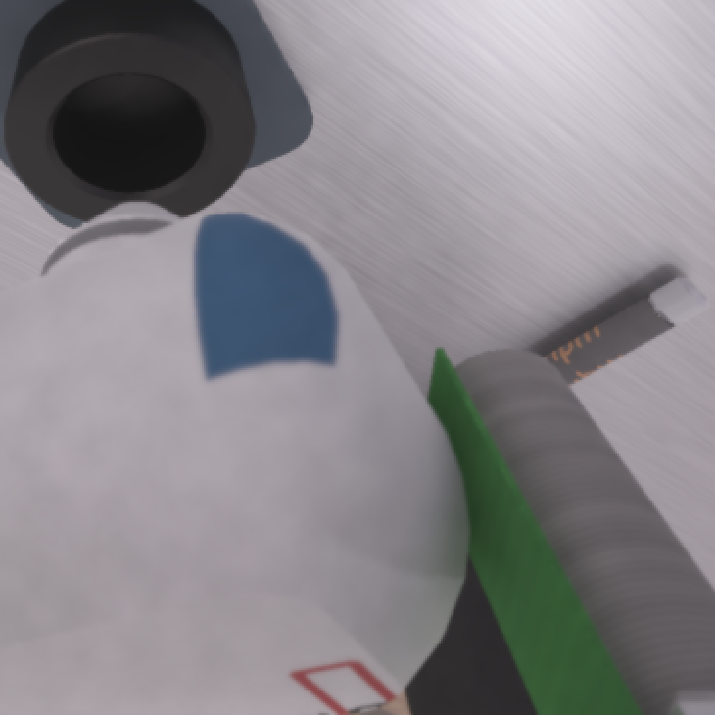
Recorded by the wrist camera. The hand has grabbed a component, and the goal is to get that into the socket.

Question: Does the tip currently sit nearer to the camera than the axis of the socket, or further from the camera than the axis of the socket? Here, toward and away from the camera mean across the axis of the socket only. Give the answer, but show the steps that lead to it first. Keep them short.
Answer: Tip at [137, 228], socket at [129, 141]
Gap along the axis ≈ 20.7 mm
Pushed straight in, it lands at [136, 123]
Its miss has a component of 17.5 px nearer to the camera
Scale that way ≈ 5.07 px/mm
Offset = 17.5 / 5.07 = 3.5 mm
=> nearer
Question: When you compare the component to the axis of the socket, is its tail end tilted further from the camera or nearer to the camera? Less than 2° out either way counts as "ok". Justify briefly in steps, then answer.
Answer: Tip at [137, 228]
30 mm back along its center line: [141, 477]
If it were straight, that would be at [140, 477]
The difference has a component of 0.0 px further from the camera
At about 5.62 px/mm, that's 0.0 / 5.62 = 0.0 mm
Its tail end leans asin(0.0 / 30) = 0° that way
=> ok
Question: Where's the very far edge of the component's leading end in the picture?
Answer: [137, 253]
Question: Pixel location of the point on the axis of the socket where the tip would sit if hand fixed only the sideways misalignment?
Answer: [129, 246]
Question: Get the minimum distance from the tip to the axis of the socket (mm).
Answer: 3.6 mm
